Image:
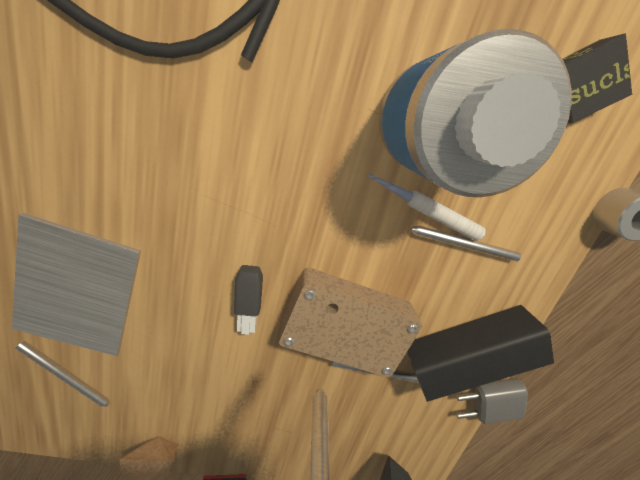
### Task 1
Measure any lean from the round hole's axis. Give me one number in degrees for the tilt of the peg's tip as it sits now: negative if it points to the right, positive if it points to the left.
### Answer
-2°
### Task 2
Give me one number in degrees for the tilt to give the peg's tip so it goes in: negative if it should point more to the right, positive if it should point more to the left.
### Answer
+2°
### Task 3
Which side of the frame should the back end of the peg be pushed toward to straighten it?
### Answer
Right
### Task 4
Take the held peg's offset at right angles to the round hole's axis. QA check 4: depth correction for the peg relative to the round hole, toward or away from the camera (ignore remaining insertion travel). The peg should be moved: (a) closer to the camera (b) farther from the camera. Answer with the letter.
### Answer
b
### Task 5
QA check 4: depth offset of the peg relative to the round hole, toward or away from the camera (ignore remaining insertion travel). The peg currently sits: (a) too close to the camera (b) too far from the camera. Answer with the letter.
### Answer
a
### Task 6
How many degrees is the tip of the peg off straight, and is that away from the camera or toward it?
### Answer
5°, toward the camera
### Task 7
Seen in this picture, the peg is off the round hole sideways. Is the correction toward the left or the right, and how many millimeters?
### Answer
Toward the right, 9 mm
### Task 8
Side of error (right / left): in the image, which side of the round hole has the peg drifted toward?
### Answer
Left
